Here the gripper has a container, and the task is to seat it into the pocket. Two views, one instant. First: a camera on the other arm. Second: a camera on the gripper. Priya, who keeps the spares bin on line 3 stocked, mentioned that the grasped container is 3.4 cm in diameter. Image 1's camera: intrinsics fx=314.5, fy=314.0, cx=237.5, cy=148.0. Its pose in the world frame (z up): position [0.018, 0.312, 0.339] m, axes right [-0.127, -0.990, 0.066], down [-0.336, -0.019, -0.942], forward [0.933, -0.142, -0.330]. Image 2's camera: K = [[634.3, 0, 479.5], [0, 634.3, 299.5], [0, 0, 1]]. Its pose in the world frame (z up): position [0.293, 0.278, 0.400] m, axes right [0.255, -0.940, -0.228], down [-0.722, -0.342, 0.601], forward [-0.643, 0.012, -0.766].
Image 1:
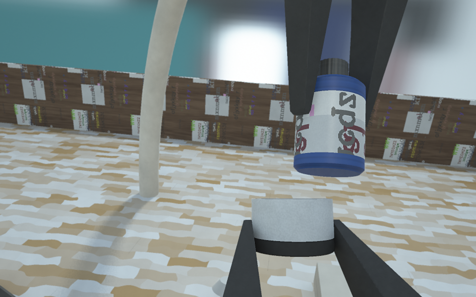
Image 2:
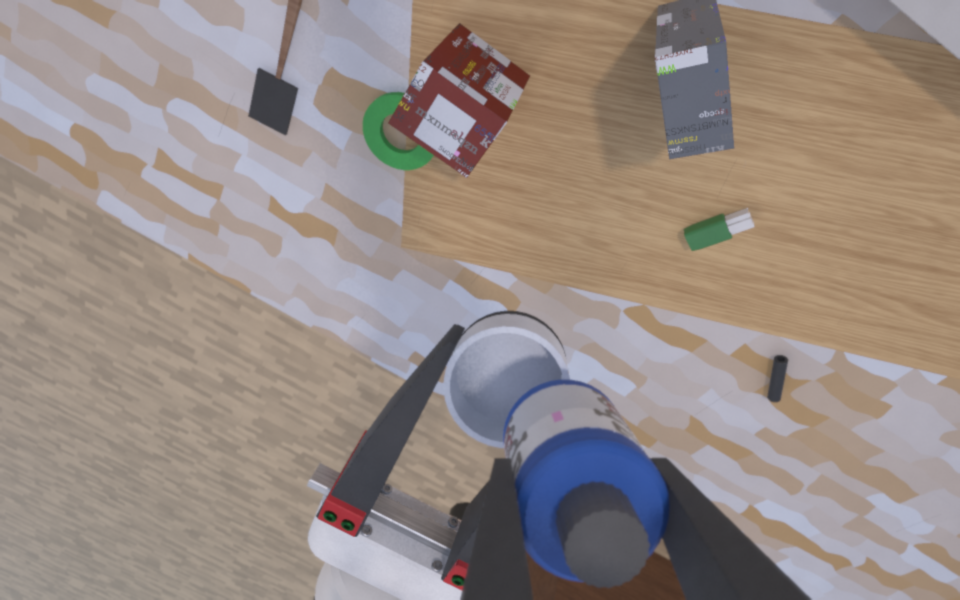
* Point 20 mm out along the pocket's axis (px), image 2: (503, 412)
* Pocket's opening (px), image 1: (291, 198)
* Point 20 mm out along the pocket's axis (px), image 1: (290, 158)
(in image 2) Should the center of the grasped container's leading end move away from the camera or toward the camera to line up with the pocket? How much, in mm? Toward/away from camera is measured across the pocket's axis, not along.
9 mm toward
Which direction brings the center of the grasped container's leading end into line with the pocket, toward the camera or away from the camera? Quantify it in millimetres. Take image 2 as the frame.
9 mm toward
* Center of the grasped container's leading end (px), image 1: (327, 172)
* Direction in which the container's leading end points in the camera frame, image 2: [-0.03, -0.19, 0.98]
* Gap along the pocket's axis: 13 mm
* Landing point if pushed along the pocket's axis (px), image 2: (559, 417)
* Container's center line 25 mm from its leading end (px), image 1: (329, 124)
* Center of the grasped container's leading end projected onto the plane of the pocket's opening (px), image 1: (328, 198)
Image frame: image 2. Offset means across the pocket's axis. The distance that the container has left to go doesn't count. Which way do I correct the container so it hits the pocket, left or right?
left
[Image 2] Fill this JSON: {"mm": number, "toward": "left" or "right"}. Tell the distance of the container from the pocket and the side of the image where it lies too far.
{"mm": 16, "toward": "right"}
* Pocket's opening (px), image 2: (506, 388)
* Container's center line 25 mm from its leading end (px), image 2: (577, 473)
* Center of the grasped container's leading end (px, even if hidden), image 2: (561, 433)
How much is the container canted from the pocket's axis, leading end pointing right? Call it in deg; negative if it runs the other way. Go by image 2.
-6
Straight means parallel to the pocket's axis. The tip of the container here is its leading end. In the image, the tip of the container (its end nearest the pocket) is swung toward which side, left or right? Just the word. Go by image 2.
left
